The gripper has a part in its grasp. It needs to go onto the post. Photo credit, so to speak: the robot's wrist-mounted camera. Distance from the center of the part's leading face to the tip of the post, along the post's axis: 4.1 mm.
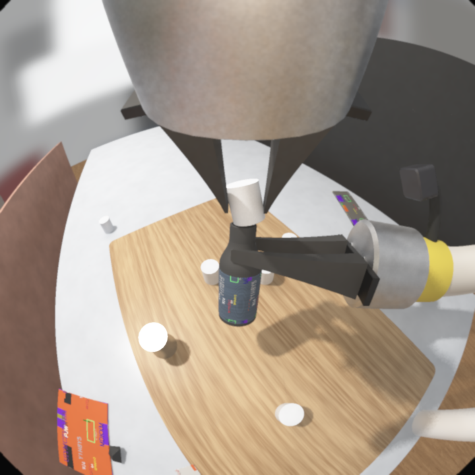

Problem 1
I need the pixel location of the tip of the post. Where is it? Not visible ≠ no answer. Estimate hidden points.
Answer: [243, 224]

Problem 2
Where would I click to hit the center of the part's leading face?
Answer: [249, 219]

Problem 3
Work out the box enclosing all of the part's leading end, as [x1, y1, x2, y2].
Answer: [233, 213, 265, 226]

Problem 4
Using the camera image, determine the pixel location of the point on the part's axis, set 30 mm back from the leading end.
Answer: [241, 184]

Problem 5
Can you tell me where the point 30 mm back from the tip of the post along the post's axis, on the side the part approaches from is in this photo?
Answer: [245, 188]

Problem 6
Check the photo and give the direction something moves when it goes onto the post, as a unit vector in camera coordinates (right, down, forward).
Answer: [-0.06, 0.95, 0.29]

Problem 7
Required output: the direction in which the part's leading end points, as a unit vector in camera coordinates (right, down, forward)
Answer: [0.21, 0.90, 0.39]

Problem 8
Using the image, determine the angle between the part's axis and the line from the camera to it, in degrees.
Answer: 69.9 degrees

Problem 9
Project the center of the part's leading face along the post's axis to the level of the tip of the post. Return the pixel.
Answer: [248, 224]

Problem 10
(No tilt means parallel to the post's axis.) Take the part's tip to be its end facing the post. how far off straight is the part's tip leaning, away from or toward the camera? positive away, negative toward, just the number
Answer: +7.1°

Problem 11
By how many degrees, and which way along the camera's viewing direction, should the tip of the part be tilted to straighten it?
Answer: 7.1° toward the camera

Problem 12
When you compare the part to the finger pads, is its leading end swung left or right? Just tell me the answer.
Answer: right

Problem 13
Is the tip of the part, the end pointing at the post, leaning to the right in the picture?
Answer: Yes

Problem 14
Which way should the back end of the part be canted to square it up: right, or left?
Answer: It should be canted right.
